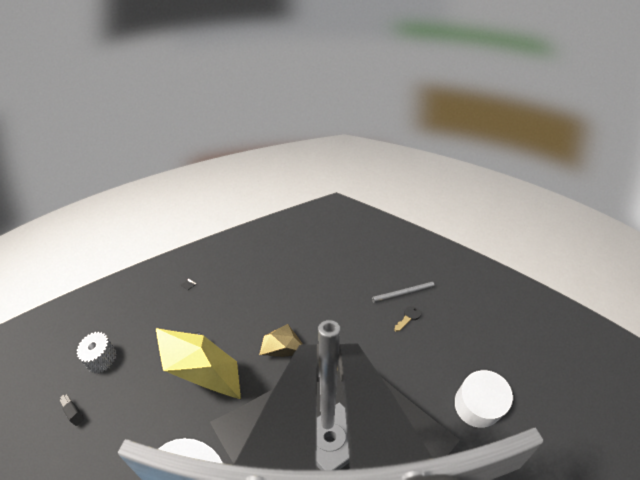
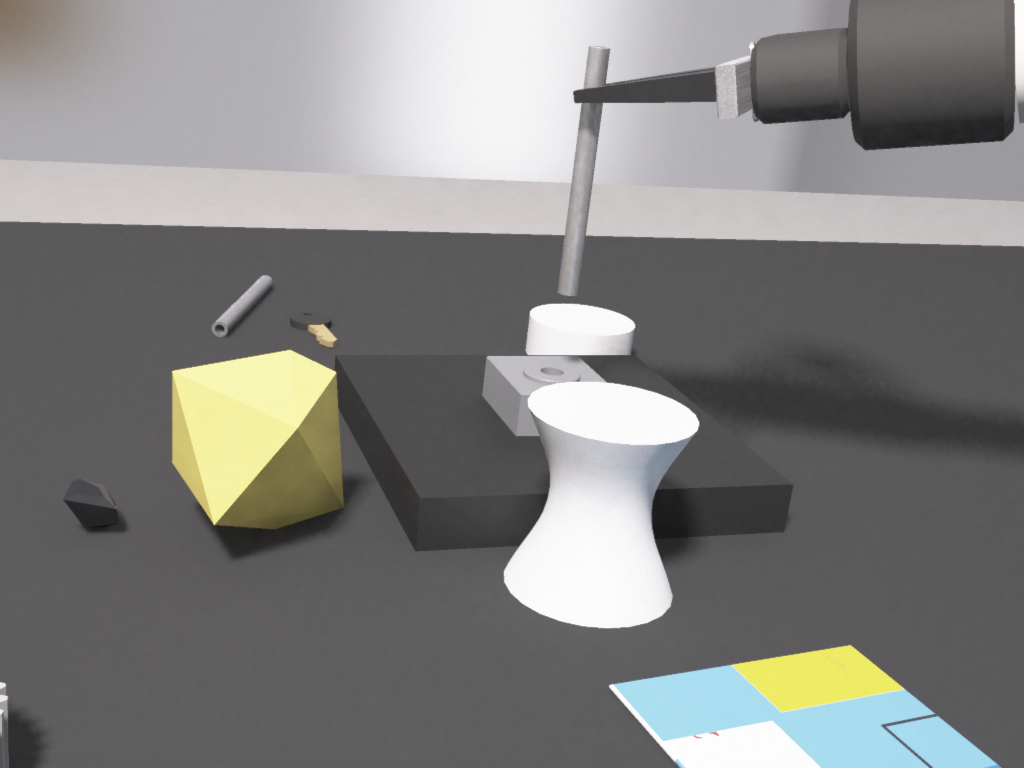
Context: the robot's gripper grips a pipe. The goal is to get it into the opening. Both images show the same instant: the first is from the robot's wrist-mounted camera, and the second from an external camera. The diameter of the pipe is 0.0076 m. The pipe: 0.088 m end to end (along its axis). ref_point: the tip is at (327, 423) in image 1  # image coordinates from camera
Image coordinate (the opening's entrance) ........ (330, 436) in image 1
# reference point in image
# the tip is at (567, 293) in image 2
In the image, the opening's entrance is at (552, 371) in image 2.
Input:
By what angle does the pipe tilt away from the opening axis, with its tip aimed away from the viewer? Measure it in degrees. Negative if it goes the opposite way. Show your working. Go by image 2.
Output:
If it were straight, the pipe would be seen about 75° from end-on
It's seen about 75° from end-on
Its upper end leans 75 - 75 = 0°
Final answer: 0
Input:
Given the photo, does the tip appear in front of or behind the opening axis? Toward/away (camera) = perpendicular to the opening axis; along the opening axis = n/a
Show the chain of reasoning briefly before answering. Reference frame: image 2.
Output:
Image 2: tip at (567, 293), opening at (552, 371)
Image 1: tip at (327, 423), opening at (330, 436)
Let g be the gap along the axis, d the offset away from image 2's camera, and s the offset to the right in image 2
s ≈ 2.1 mm
In image 2 it looks 29.4 mm out along the axis: 0.95 g + 0.32 d = 29.4
In image 1 it looks -1.7 mm across the axis (right is positive): 0.95 d + 0.32 s = -1.7
Solving: g = 31.8 mm, d = -2.5 mm
Final answer: In front
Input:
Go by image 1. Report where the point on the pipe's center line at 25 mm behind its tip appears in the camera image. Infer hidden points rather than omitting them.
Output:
(328, 406)
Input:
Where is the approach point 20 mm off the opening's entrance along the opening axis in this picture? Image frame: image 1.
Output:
(330, 426)
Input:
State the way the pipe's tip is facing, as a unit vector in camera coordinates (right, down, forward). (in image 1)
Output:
[0.01, 0.86, 0.51]
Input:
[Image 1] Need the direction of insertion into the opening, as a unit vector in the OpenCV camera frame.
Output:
[0.01, 0.86, 0.51]
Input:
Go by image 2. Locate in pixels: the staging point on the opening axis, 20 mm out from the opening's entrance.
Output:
(558, 321)
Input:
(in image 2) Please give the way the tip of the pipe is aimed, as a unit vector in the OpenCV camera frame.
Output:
[-0.11, 0.94, 0.33]
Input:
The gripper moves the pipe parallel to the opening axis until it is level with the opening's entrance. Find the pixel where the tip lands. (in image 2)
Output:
(557, 374)
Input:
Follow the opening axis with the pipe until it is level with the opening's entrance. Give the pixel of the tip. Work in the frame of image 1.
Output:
(327, 440)
